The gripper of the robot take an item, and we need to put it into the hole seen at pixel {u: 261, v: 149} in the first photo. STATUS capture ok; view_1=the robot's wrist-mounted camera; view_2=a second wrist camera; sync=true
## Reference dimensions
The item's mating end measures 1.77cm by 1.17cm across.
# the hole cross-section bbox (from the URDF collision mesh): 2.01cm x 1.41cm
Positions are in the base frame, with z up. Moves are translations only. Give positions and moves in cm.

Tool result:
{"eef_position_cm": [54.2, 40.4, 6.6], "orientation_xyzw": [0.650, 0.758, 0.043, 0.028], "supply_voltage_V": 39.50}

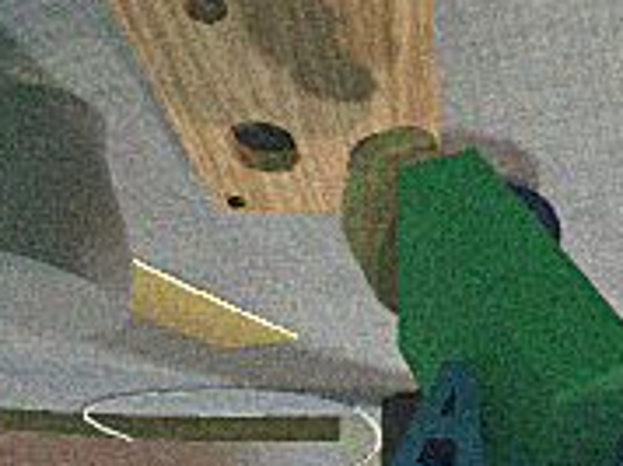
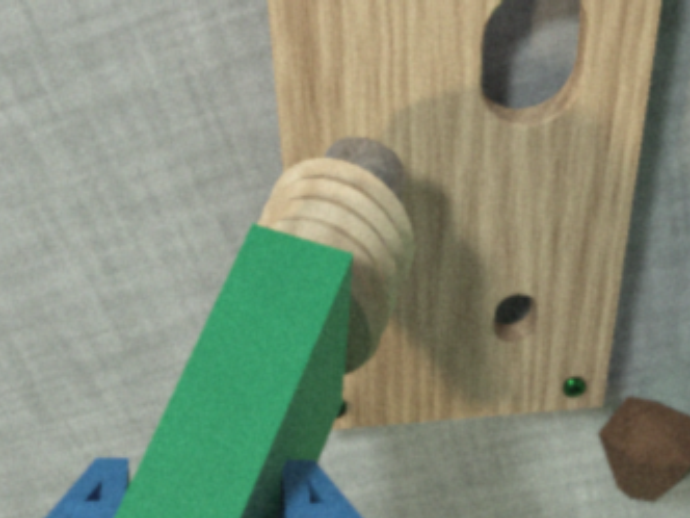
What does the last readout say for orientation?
[0.650, 0.758, 0.043, 0.028]

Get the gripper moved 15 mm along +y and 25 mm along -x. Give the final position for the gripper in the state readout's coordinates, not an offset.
[51.7, 41.9, 6.6]
